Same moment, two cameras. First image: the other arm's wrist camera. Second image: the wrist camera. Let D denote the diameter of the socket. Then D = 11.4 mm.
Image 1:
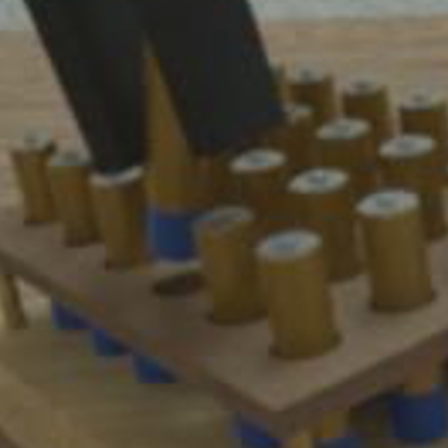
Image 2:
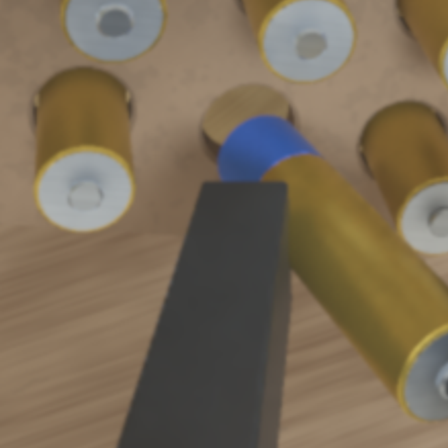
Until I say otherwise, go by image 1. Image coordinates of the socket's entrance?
(184, 282)

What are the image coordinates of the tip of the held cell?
(178, 248)

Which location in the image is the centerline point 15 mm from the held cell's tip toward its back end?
(177, 177)

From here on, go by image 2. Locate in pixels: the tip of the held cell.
(258, 154)

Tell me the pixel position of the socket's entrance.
(249, 128)

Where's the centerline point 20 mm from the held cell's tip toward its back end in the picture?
(332, 239)

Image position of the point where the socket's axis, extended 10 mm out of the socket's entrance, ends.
(261, 170)

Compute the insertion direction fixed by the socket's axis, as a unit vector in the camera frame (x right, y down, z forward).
[-0.23, -0.37, 0.90]

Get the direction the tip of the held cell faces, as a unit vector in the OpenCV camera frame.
[-0.47, -0.33, 0.82]

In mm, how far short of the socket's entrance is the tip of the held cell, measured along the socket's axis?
6.7 mm

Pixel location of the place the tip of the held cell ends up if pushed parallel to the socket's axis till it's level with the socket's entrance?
(250, 126)

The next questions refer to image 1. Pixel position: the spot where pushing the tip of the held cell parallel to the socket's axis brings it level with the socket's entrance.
(186, 281)

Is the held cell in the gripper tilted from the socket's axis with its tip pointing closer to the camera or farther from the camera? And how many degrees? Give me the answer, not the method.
11° farther

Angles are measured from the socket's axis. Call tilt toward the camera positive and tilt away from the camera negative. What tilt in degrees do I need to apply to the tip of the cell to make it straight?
+11°

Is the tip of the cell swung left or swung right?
It's swung left.
